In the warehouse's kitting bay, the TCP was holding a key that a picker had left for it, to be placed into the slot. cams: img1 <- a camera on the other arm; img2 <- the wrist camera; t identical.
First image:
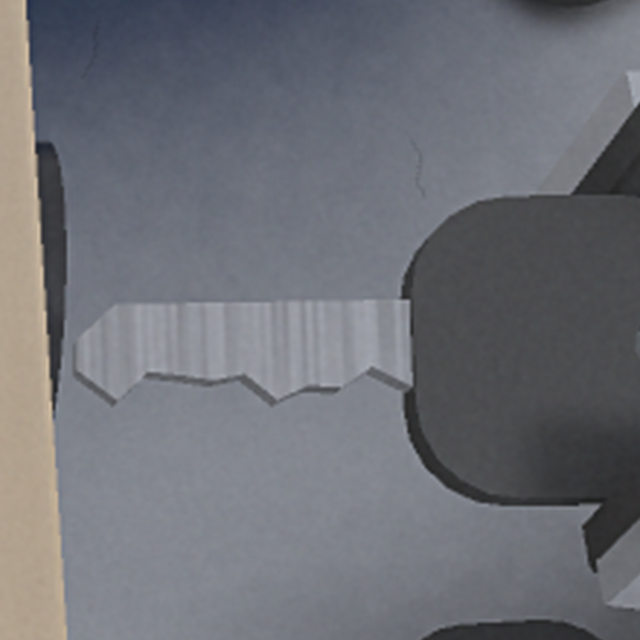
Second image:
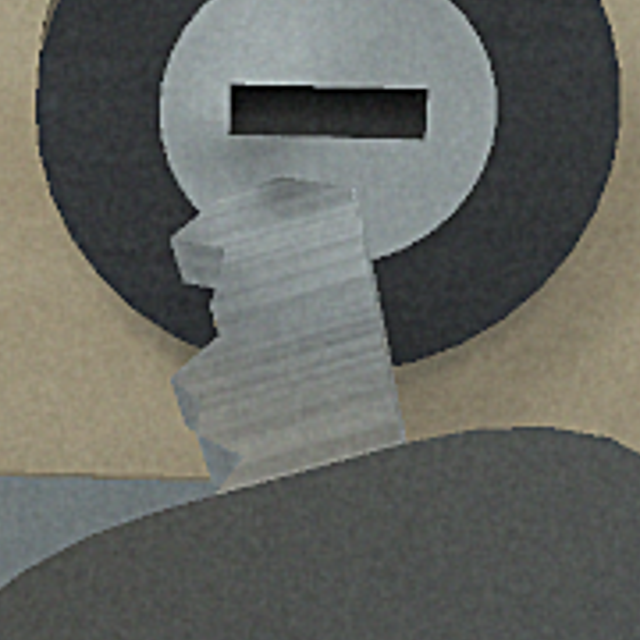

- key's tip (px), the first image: [74, 358]
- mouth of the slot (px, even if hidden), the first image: [39, 305]
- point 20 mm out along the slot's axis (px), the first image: [302, 308]
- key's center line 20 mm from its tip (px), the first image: [337, 354]
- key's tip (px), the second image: [260, 206]
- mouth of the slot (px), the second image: [327, 111]
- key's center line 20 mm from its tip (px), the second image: [285, 438]
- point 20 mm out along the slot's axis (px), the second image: [356, 335]
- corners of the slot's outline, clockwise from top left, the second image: [230, 83], [428, 88], [425, 139], [228, 134]
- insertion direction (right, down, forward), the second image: [0.01, -0.30, 0.95]
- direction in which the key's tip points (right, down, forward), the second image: [0.00, -0.27, 0.96]
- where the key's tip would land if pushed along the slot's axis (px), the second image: [258, 175]
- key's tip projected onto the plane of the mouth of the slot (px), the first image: [35, 358]
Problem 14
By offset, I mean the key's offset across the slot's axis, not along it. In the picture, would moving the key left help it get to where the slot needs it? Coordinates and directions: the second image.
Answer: No
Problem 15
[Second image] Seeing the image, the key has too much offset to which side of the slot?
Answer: The left
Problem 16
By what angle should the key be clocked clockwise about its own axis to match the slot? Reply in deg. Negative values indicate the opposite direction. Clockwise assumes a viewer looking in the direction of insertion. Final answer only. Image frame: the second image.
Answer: +18
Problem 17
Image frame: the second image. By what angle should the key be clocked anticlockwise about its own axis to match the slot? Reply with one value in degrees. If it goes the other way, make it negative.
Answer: -18
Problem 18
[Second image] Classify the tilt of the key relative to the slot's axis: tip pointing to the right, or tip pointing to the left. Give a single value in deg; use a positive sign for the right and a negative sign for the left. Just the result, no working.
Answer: -1
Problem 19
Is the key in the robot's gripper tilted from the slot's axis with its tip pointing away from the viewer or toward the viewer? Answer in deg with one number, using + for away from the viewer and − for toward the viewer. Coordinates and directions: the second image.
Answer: +1
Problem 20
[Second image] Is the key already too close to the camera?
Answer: No
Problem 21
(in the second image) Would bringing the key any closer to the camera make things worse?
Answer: No
